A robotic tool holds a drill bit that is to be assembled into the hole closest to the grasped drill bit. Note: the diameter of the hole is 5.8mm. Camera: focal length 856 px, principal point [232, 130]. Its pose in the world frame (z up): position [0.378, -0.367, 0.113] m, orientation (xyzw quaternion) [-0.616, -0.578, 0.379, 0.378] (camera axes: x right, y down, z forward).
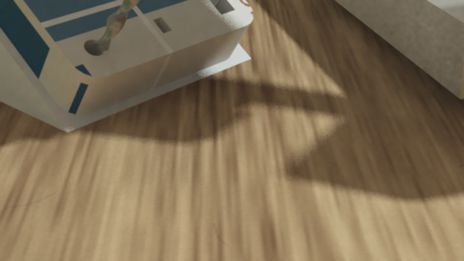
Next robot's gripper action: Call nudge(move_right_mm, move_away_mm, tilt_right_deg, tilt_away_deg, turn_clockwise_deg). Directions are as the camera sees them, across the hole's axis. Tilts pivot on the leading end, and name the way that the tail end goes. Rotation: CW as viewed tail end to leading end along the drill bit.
nudge(-1.4, 0.3, -6, 0, 0)

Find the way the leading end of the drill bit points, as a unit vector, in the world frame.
[-0.42, -0.49, -0.77]

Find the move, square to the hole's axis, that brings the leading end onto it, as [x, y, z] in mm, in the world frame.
[-0.3, -1.2, 0.7]

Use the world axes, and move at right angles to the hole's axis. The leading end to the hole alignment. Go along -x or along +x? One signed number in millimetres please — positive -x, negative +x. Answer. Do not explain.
0.3

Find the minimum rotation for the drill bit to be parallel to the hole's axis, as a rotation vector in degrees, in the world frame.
[5, -1, -2]
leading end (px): [100, 46]
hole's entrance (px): [94, 47]
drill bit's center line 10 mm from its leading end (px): [114, 24]
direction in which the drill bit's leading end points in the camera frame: [-0.48, 0.54, 0.69]
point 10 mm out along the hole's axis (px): [104, 23]
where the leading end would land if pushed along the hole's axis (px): [98, 50]
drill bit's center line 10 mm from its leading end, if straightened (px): [110, 22]
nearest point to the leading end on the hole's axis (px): [95, 44]
